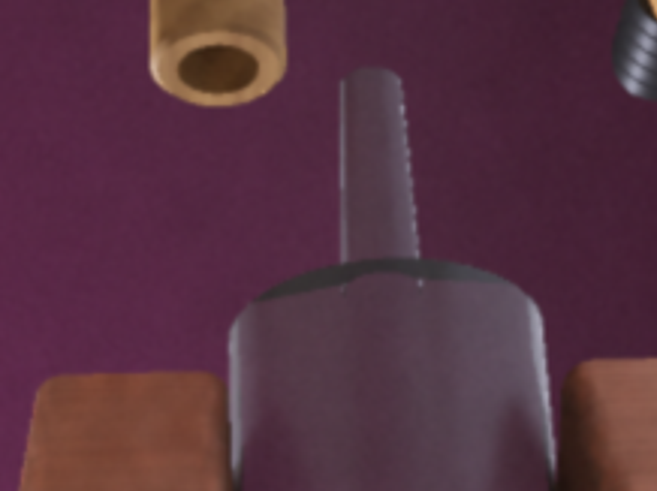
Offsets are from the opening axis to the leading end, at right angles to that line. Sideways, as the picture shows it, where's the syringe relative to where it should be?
Too far right
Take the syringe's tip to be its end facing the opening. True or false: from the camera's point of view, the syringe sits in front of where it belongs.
False
